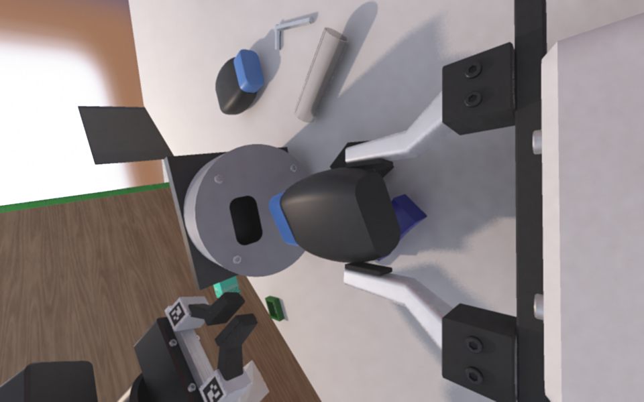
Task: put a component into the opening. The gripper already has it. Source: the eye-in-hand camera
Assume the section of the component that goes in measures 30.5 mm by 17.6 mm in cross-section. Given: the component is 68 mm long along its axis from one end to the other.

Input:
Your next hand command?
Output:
Tilt the component's tail end 3° toward the bottom of the picture, pivoting on its leading end. Turn it 13° clockwise, as seen from its tail end. Shift the component 3.1 mm toward the bottom of the picture and 12.1 mm toward the viewer. Then guide it straight in.

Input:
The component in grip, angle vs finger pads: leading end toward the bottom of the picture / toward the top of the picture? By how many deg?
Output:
3° down

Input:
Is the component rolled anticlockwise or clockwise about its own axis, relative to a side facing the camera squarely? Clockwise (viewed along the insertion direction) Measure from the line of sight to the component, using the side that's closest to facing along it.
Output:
anticlockwise

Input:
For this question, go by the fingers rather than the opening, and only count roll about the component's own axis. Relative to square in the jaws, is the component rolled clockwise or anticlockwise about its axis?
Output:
anticlockwise
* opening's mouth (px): (246, 220)
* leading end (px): (287, 217)
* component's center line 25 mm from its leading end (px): (312, 216)
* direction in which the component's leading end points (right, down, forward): [-0.63, 0.07, 0.78]
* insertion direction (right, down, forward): [-0.64, 0.02, 0.77]
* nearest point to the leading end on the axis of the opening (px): (268, 222)
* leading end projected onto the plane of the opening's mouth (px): (264, 216)
